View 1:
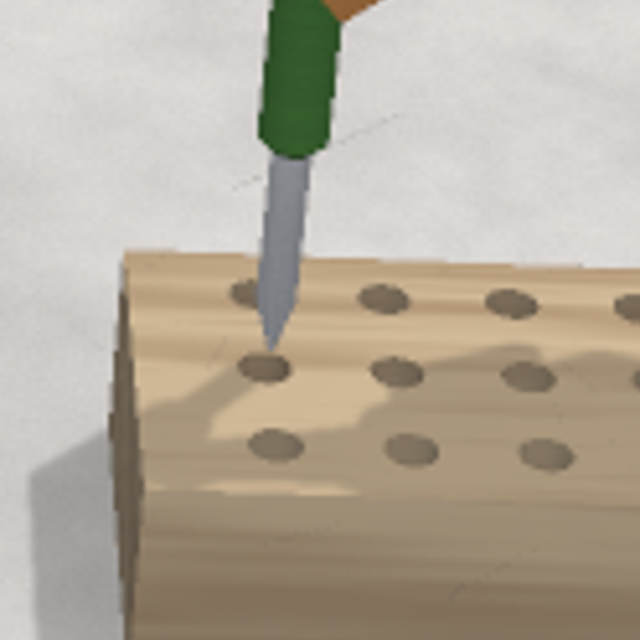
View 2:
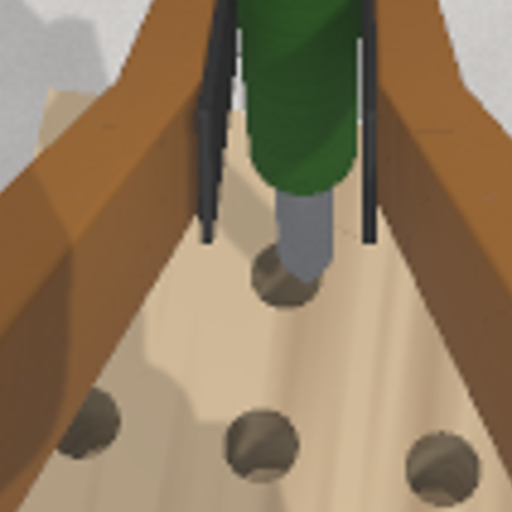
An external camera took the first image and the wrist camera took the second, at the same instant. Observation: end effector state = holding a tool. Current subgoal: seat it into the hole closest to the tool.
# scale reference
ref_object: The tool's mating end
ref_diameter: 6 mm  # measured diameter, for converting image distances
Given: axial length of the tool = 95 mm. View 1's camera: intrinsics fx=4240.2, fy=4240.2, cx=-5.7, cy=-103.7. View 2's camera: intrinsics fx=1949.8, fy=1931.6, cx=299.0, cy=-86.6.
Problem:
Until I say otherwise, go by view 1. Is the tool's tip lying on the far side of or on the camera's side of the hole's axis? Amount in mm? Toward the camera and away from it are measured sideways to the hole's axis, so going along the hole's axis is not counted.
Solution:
far side, 2.6 mm

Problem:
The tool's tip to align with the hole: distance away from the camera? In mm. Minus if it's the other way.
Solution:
-2.6
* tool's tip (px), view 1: (270, 350)
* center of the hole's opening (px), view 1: (265, 367)
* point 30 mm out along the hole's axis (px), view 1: (283, 194)
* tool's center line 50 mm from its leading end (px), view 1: (301, 56)
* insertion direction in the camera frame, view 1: [-0.06, 0.88, 0.47]
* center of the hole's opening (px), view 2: (286, 274)
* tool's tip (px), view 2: (307, 279)
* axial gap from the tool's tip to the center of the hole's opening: 1.5 mm
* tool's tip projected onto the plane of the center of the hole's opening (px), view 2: (307, 284)
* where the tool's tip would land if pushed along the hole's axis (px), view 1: (269, 358)
